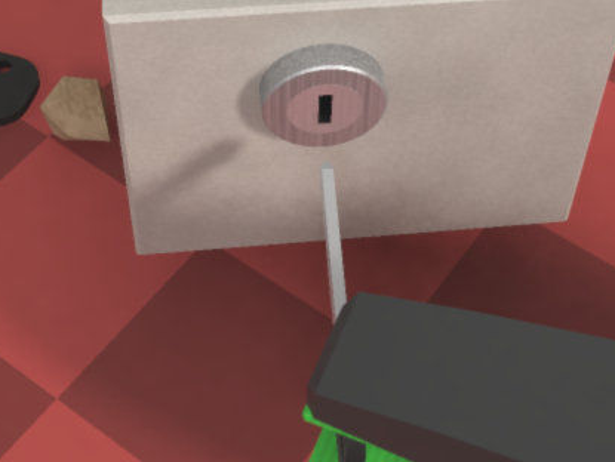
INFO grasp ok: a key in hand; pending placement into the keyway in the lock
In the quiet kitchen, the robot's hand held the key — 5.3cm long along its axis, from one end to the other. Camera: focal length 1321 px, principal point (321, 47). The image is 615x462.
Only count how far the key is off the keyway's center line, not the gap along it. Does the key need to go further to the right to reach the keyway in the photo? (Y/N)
Y

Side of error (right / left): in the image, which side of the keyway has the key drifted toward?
Left

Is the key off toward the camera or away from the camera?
away from the camera

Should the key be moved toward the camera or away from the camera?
toward the camera

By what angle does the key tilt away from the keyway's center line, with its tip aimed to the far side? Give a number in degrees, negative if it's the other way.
-1
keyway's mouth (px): (325, 109)
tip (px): (325, 166)
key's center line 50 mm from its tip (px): (352, 448)
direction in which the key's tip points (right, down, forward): [-0.08, -0.76, 0.65]
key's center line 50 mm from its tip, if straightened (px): (364, 443)
